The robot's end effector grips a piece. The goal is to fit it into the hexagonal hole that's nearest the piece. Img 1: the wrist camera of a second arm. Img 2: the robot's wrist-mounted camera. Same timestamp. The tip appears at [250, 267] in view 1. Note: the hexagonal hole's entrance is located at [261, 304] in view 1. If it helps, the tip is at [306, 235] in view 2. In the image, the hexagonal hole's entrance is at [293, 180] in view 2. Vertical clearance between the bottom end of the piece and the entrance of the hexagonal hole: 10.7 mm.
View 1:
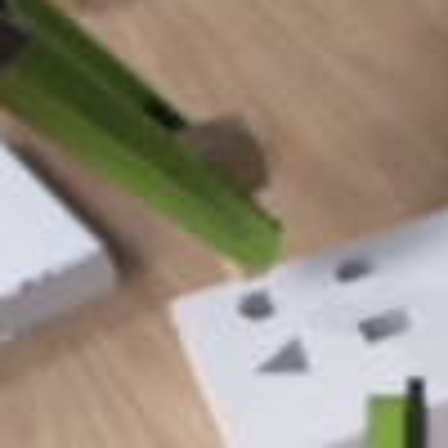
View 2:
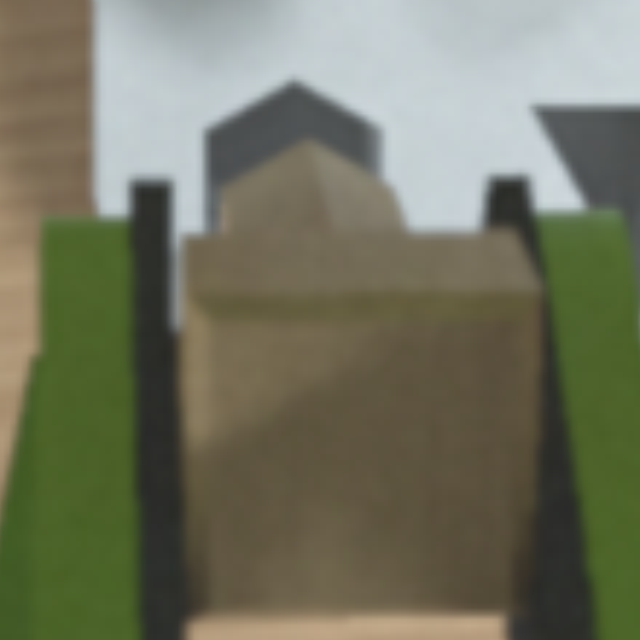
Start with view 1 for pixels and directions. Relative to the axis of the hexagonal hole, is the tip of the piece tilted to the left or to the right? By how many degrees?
0°
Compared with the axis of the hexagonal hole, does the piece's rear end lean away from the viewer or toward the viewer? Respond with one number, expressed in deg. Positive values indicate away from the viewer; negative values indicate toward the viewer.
0
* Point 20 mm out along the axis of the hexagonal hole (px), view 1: [240, 234]
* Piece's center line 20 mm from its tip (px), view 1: [229, 193]
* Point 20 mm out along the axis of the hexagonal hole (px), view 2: [320, 289]
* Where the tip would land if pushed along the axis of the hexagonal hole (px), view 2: [293, 180]
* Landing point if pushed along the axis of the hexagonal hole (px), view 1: [261, 304]
